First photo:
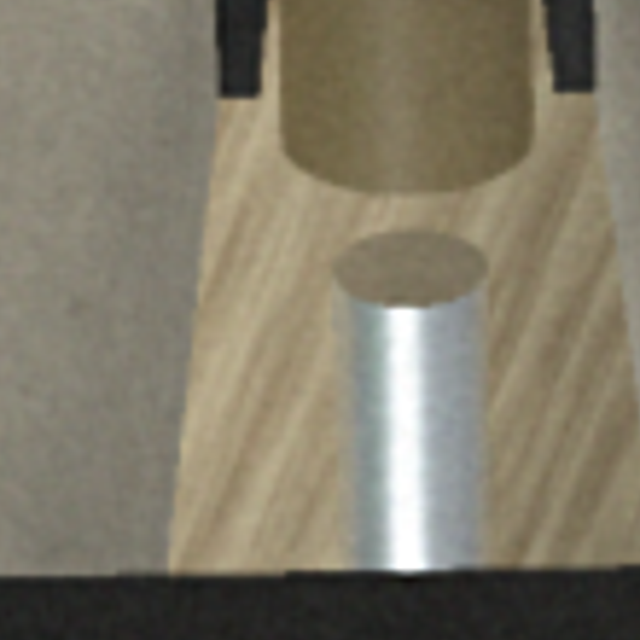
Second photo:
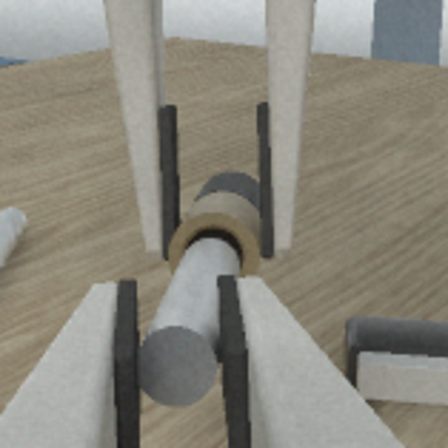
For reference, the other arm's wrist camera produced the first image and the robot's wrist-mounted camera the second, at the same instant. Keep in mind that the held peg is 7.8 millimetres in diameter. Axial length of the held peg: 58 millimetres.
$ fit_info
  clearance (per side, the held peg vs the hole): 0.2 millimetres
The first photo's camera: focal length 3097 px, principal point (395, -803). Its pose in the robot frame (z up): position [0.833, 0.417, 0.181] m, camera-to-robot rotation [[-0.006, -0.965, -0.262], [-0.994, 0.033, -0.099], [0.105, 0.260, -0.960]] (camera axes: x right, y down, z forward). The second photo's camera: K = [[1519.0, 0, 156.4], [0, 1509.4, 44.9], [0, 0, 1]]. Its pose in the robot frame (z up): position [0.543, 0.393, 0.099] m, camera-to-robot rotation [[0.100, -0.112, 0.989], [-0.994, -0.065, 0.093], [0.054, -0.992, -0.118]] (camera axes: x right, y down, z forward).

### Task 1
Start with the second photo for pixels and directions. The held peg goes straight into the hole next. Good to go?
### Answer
Yes. It's lined up and straight, so guide it straight in.
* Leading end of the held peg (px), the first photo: (409, 267)
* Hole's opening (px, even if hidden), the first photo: (407, 134)
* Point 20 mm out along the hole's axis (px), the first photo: (413, 502)
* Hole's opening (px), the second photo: (213, 257)
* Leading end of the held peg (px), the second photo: (210, 267)
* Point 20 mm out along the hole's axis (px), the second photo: (204, 282)
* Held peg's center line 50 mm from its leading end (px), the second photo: (182, 348)
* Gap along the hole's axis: 7.2 mm
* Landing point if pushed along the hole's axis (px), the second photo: (213, 258)
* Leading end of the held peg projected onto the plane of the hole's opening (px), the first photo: (407, 132)
